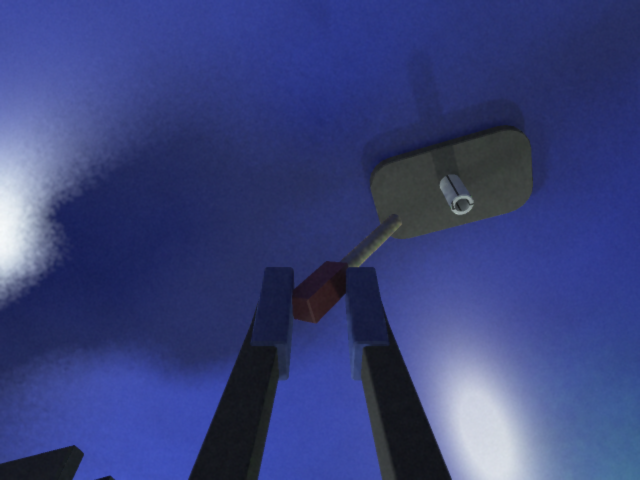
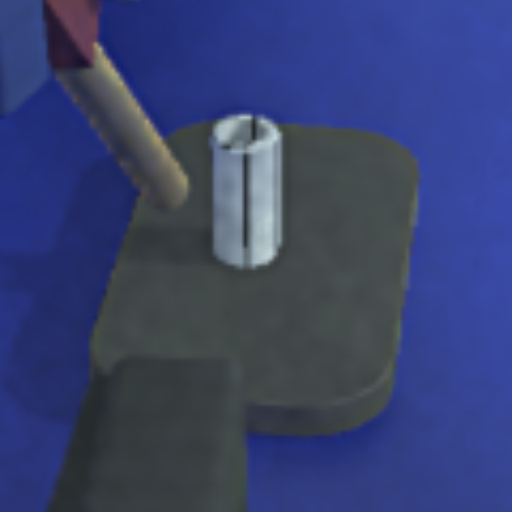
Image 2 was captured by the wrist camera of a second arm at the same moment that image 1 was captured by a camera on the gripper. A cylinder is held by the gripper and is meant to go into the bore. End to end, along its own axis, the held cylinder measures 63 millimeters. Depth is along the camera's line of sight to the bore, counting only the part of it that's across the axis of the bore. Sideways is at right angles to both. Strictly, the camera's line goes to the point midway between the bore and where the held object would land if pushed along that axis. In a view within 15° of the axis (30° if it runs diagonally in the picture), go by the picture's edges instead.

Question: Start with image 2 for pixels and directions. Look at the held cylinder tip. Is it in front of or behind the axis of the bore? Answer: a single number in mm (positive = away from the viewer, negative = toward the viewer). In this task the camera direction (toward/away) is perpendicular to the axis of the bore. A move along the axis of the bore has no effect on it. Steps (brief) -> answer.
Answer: Image 2: tip at (168, 191), bore at (245, 131)
Image 1: tip at (396, 219), bore at (462, 205)
Let g be the gap along the axis, d the offset away from image 2's camera, and s the offset to the right in image 2
s ≈ -10.2 mm
In image 2 it looks -7.5 mm out along the axis: 0.85 g + 0.52 d + 0.01 s = -7.5
In image 1 it looks -24.2 mm across the axis (right is positive): 0.99 d - 0.12 s = -24.2
Solving: g = 7.0 mm, d = -25.7 mm
Answer: -25.7
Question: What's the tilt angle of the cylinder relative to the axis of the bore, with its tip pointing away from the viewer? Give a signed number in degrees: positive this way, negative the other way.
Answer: 32
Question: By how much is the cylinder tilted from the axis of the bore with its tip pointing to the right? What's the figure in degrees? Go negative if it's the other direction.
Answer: 15
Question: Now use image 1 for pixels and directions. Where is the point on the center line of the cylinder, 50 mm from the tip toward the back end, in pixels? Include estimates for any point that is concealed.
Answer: (324, 287)
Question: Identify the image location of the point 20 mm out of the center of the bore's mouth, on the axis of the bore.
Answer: (477, 231)
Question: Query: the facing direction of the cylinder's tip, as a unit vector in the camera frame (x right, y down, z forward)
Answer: [0.57, -0.46, 0.68]
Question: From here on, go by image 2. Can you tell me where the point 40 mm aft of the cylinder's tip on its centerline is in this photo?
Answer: (62, 40)
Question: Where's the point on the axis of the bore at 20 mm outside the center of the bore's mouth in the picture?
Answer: (244, 2)
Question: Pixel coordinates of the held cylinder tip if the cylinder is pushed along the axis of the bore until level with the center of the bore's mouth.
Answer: (169, 239)
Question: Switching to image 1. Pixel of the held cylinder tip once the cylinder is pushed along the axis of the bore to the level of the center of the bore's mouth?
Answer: (393, 210)
